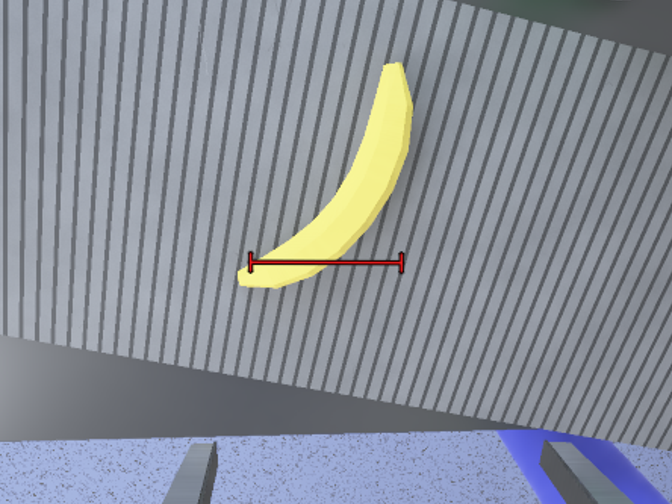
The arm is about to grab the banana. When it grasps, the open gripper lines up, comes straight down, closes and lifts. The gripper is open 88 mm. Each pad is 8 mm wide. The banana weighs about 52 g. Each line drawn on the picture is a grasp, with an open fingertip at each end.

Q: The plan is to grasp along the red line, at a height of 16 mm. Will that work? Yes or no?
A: No
